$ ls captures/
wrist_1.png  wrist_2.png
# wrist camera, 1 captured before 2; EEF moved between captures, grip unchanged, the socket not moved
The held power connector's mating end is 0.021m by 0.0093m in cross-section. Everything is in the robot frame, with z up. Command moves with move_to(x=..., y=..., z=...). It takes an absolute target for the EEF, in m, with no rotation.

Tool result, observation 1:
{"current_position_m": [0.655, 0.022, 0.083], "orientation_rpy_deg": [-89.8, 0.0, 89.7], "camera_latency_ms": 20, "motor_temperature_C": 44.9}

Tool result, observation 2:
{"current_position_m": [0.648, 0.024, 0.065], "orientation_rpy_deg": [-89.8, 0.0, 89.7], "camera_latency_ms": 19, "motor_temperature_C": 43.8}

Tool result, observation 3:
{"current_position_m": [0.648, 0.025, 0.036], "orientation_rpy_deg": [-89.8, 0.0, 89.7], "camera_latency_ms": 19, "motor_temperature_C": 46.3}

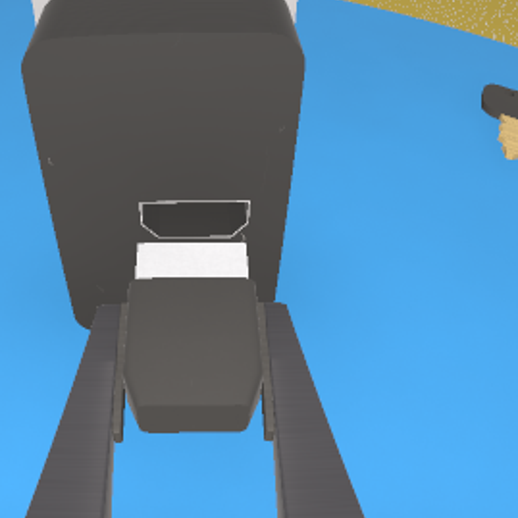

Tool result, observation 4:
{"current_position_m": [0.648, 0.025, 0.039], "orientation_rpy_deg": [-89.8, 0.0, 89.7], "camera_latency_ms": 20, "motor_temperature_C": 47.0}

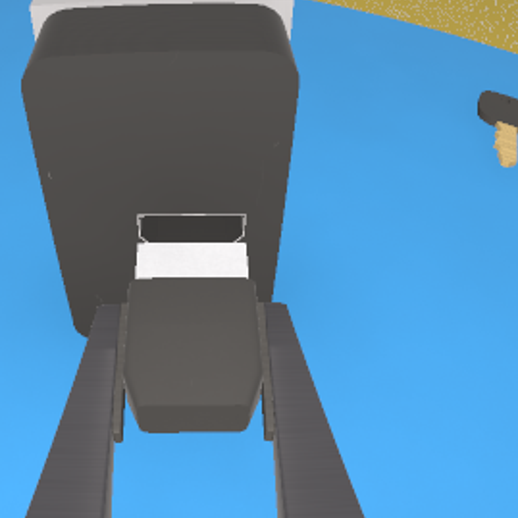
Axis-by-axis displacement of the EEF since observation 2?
[0.000, 0.001, -0.026]

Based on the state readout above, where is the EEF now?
[0.648, 0.025, 0.039]

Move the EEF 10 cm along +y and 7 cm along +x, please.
move_to(x=0.718, y=0.125, z=0.039)

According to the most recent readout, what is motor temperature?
47.0 C
